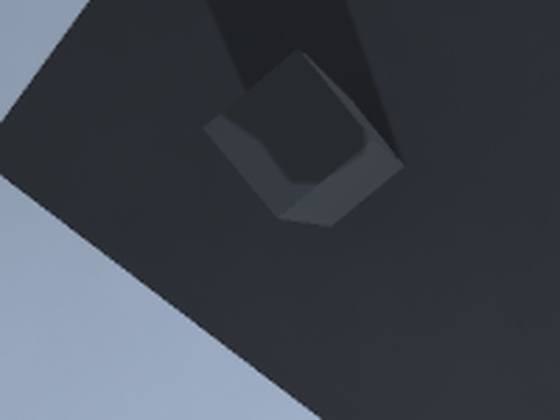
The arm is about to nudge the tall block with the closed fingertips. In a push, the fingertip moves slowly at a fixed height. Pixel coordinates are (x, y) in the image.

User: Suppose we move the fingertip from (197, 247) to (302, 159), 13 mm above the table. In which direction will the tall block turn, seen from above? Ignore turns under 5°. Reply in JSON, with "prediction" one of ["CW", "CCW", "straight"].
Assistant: {"prediction": "CW"}
